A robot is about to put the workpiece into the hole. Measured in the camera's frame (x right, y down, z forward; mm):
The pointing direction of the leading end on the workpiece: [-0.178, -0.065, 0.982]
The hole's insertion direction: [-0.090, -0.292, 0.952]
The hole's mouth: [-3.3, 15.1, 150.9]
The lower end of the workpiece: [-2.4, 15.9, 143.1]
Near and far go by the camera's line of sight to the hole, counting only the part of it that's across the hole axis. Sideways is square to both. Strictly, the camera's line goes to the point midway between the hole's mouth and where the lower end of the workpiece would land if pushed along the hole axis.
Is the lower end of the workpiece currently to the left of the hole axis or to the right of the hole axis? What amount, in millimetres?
right, 1 mm
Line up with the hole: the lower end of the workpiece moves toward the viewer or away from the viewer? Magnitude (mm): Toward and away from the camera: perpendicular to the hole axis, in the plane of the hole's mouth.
away, 2 mm
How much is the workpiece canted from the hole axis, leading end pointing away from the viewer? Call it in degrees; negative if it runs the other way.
12
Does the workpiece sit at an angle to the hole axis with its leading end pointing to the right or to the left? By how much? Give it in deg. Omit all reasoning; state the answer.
left, 7 degrees
